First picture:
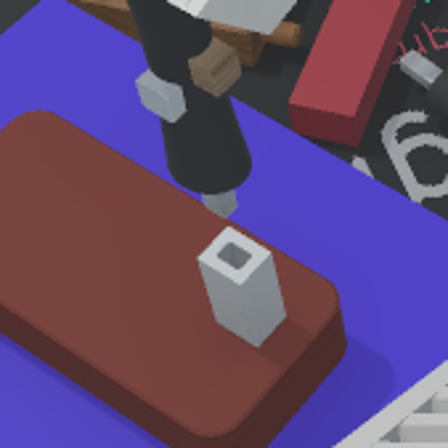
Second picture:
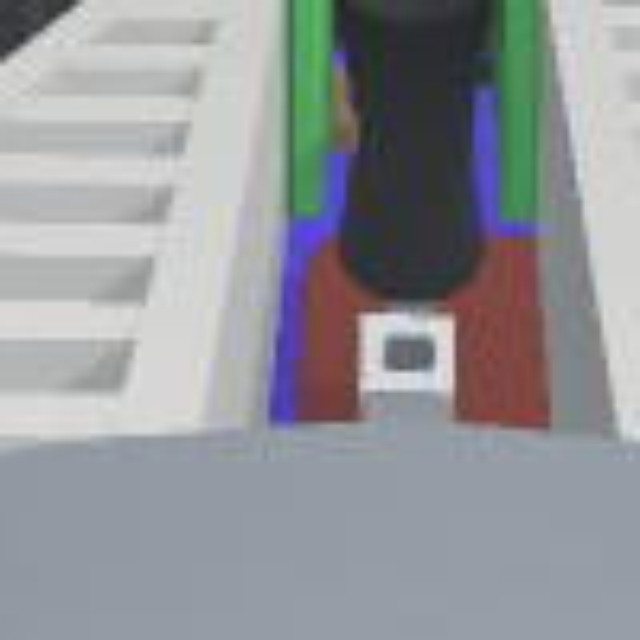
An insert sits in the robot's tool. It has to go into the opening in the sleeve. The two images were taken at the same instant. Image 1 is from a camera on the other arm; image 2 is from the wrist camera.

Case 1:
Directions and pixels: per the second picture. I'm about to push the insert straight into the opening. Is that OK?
Yes. It's lined up and straight, so push it straight in.
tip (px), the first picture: [221, 206]
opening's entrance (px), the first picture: [234, 255]
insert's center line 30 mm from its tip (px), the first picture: [183, 62]
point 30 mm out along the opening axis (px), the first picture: [198, 124]
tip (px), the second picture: [410, 297]
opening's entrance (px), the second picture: [408, 352]
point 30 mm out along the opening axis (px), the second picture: [412, 199]
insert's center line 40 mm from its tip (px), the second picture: [413, 61]
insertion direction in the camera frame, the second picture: [0.01, 0.58, 0.82]
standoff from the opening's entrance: 11.9 mm
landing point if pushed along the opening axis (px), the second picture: [409, 354]
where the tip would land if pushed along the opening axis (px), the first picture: [234, 254]
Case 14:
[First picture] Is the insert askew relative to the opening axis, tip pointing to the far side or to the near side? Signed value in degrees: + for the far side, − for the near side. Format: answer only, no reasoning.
0
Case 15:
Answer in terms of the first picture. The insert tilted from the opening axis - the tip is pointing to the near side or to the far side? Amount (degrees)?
0°
